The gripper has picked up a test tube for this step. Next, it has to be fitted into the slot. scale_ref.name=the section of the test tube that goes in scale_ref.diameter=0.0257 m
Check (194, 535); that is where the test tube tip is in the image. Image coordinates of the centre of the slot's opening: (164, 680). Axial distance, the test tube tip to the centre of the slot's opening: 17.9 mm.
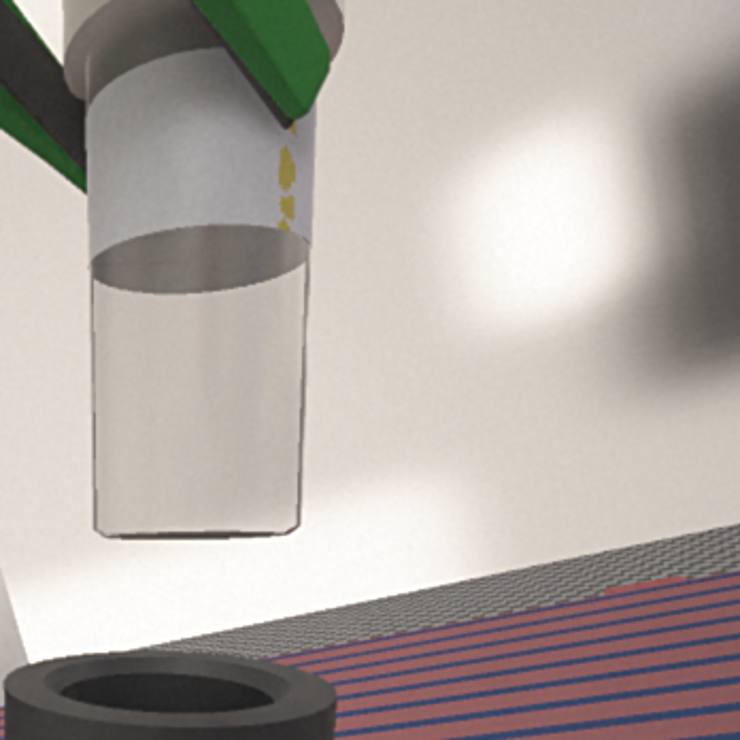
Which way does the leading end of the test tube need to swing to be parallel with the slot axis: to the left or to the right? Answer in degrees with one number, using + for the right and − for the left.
-1
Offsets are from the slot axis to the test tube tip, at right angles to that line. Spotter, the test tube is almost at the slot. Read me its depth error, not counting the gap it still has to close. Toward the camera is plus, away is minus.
-4.5 mm
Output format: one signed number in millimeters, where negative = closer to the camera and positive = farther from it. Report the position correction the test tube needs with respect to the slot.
-4.5
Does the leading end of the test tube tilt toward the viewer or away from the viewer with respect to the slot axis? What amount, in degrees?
away, 1°
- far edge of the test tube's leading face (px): (193, 531)
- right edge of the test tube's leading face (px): (289, 533)
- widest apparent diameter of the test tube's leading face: 187 px
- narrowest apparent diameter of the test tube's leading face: 9 px
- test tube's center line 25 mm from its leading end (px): (196, 326)
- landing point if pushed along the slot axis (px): (190, 673)
